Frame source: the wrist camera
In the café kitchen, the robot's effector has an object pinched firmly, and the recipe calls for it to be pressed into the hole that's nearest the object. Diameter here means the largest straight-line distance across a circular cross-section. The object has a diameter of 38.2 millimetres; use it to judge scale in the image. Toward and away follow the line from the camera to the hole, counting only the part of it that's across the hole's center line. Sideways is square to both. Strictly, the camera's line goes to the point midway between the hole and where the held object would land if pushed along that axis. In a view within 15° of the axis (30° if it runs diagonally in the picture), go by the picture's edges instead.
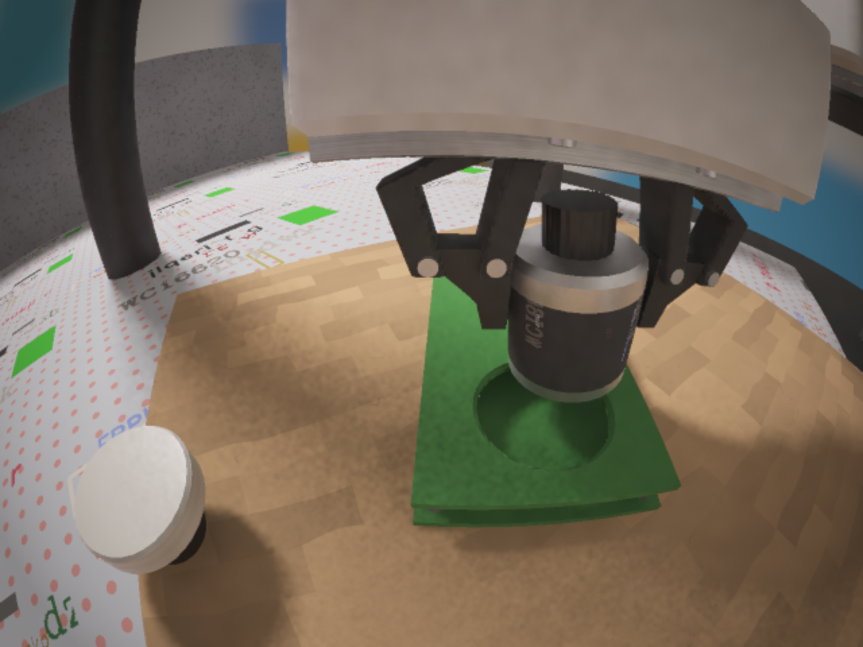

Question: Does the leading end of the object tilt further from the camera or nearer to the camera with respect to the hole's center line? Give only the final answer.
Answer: Further

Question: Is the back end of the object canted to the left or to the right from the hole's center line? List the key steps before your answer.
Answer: Leading end at (566, 361)
50 mm back along its center line: (579, 208)
If it were straight, that would be at (604, 208)
The difference has a component of 24.0 px to the left
At about 3.97 px/mm, that's 24.0 / 3.97 = 6.0 mm
Its back end leans asin(6.0 / 50) = 7° that way, so its leading end points to the right
Final answer: Left

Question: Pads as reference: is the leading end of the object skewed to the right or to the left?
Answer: Right

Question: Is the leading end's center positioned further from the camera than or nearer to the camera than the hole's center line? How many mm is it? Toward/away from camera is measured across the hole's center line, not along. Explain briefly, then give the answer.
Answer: Leading end at (566, 361), hole at (546, 407)
Gap along the axis ≈ 4.5 mm
Pushed straight in, it lands at (563, 371)
Its miss has a component of 39.3 px further from the camera
Scale that way ≈ 2.2 px/mm
Offset = 39.3 / 2.2 = 17.9 mm
Final answer: 17.9 mm further
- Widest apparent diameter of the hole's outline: 136 px
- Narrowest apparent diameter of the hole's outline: 102 px
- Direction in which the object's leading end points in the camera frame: [0.14, 0.80, 0.59]
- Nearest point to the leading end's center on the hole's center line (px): (549, 396)
